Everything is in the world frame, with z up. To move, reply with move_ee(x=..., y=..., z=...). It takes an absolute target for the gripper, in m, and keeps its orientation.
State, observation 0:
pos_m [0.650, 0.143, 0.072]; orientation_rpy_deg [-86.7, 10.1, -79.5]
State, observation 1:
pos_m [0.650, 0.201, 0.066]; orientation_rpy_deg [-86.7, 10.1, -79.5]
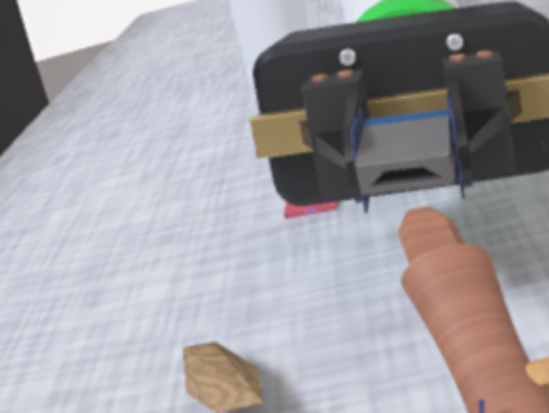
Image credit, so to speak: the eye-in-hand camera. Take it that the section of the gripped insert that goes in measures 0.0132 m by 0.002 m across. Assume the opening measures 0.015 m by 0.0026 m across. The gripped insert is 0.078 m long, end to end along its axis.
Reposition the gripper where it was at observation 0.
move_ee(x=0.650, y=0.143, z=0.072)
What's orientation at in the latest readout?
[-86.7, 10.1, -79.5]
